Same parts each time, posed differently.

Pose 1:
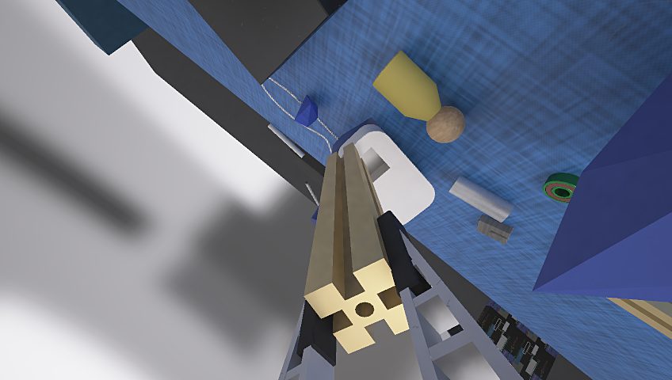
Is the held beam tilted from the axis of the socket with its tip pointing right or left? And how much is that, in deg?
0°
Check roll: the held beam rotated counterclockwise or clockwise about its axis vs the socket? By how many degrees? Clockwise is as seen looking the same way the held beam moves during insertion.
13° clockwise
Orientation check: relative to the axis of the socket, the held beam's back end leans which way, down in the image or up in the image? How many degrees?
0°
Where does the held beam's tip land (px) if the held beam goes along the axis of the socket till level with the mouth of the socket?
(346, 158)
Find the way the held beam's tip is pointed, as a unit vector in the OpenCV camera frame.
[0.04, -0.35, 0.94]

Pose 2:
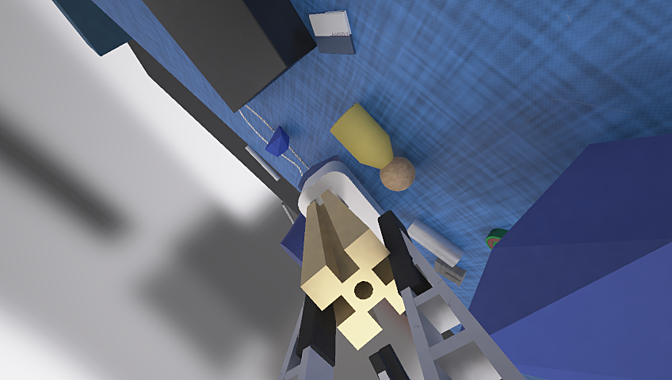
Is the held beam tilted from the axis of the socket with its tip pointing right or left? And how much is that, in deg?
4° left
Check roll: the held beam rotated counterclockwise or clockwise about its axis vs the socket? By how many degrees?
0°
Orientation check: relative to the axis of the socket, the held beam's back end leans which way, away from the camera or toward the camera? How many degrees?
13° toward
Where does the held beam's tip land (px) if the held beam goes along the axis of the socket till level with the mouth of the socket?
(326, 204)
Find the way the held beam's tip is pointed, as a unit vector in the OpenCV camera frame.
[-0.06, -0.08, 0.99]
